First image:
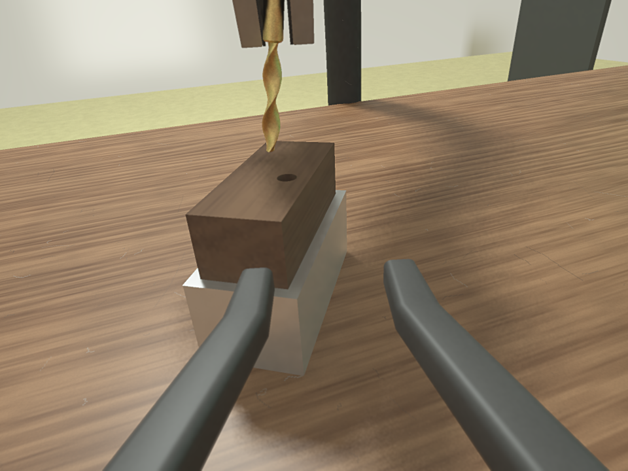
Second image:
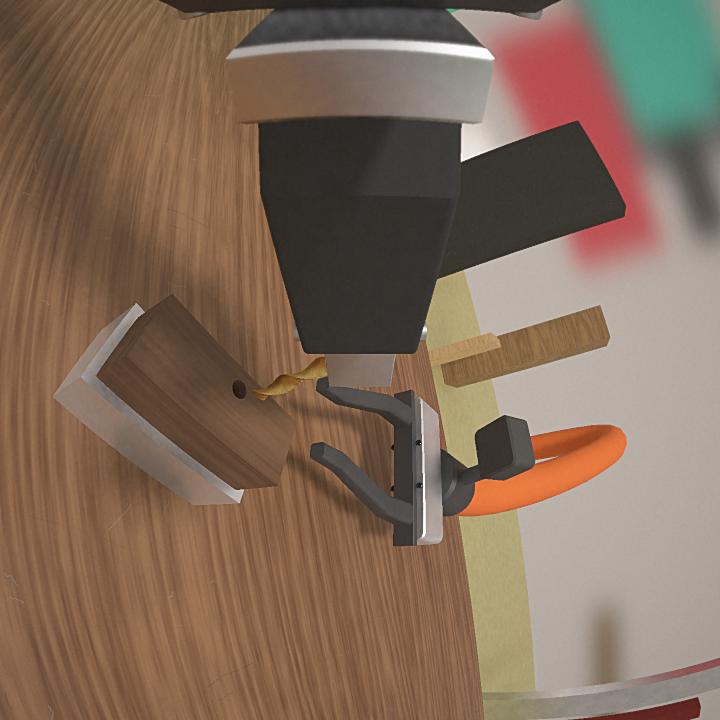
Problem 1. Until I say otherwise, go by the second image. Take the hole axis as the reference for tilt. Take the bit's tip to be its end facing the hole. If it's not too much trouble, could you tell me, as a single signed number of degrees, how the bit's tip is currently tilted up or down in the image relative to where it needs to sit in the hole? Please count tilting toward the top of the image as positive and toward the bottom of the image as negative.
-6°
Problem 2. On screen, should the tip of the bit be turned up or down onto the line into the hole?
up
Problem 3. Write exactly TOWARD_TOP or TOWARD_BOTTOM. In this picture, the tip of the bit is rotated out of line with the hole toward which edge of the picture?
TOWARD_BOTTOM
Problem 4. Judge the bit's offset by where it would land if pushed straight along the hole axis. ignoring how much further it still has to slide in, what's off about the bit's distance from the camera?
it's too close
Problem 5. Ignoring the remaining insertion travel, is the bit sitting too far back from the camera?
No.
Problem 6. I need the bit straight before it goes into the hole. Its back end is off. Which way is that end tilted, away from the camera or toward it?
Away from the camera.
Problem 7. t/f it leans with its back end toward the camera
false
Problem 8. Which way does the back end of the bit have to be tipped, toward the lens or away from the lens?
Toward the lens
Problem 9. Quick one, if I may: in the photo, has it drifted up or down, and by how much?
Down, 5 mm
